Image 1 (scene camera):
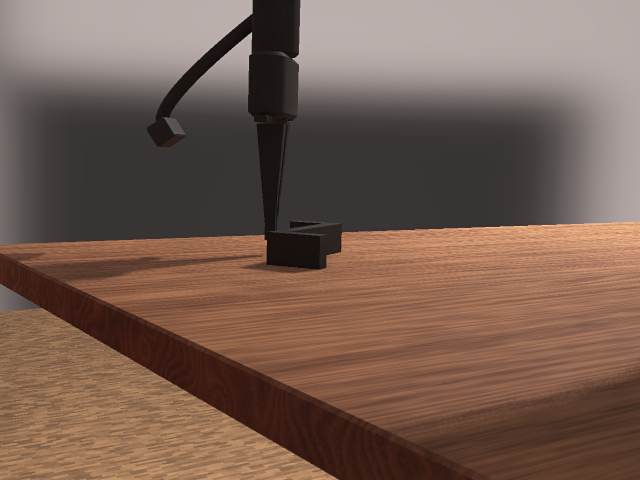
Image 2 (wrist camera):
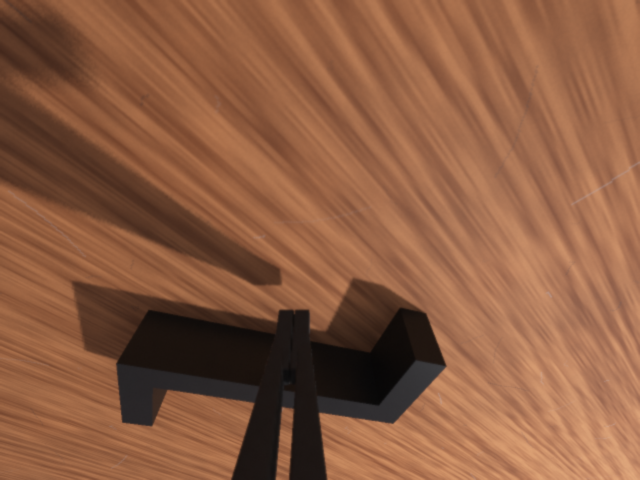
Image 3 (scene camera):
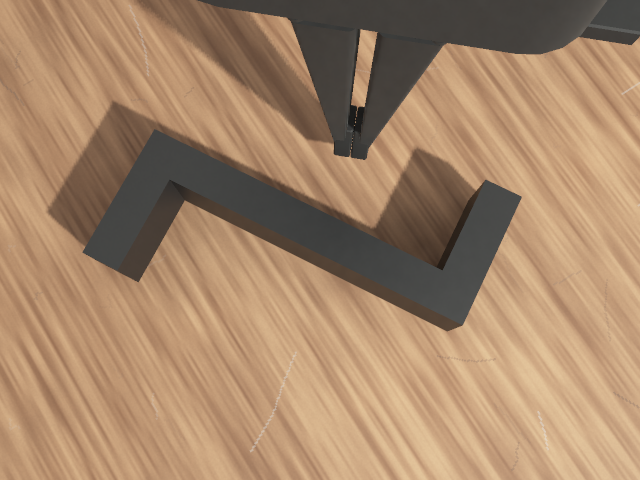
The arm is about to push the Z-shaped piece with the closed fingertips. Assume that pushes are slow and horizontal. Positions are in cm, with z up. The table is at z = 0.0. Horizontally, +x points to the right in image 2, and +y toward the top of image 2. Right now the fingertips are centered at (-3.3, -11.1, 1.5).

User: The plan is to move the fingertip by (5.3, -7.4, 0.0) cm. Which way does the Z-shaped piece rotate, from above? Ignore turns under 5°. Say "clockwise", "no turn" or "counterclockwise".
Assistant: clockwise

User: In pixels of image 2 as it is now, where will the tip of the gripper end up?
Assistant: (389, 401)

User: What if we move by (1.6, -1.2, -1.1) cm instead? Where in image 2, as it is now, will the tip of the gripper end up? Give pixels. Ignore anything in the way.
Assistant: (329, 315)

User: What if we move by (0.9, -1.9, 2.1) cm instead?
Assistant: (313, 383)
